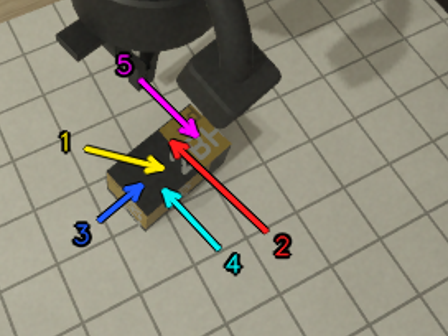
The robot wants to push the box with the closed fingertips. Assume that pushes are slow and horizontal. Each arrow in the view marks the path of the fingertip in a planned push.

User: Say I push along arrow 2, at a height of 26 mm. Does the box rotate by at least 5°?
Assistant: Yes
